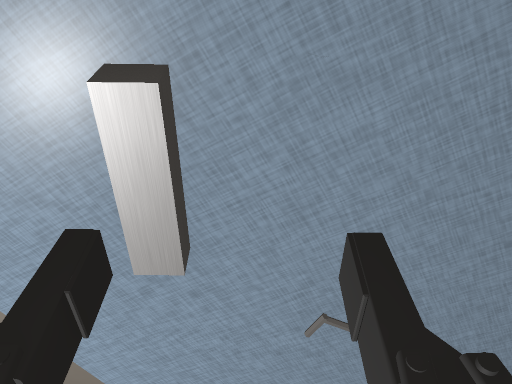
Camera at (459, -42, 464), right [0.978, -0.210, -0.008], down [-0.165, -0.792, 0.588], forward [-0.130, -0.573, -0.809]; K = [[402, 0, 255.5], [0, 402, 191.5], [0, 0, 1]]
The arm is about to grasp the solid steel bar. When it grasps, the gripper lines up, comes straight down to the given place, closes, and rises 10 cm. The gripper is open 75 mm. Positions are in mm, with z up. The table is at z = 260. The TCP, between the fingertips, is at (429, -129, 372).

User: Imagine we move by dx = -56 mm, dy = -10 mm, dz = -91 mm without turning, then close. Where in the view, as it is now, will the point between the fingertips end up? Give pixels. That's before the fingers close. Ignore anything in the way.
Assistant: (141, 161)

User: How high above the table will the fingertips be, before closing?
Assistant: 21 mm

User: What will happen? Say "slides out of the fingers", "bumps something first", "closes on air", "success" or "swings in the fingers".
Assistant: success
